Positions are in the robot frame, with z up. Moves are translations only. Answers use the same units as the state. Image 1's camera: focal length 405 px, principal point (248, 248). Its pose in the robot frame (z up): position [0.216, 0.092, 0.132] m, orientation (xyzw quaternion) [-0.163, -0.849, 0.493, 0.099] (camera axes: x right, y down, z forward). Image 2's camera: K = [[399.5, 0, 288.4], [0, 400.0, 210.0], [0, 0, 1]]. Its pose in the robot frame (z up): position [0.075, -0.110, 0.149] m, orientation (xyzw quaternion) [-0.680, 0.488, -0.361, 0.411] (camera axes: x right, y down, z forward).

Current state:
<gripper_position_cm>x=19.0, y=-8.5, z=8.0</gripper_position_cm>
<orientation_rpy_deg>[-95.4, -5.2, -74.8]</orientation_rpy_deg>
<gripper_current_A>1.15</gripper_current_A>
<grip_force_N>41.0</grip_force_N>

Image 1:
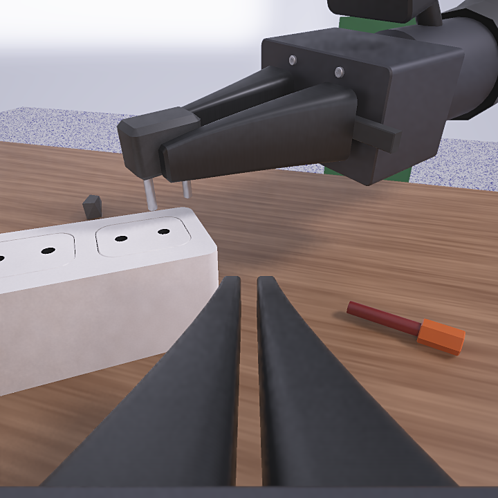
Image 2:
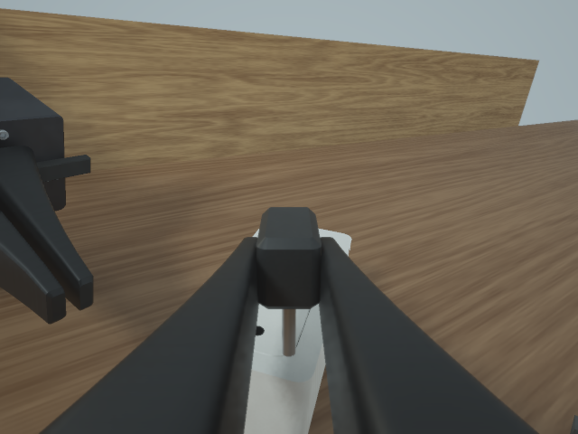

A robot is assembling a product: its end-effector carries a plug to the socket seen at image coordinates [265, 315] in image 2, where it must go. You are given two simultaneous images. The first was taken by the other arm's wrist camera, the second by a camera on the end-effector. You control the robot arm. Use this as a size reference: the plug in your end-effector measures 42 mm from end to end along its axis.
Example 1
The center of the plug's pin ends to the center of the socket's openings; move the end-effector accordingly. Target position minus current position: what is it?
x=1.7, y=1.4, z=-0.8
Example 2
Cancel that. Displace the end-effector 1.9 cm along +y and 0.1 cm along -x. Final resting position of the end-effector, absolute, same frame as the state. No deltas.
x=18.9, y=-6.6, z=8.0
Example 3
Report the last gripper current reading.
1.15 A
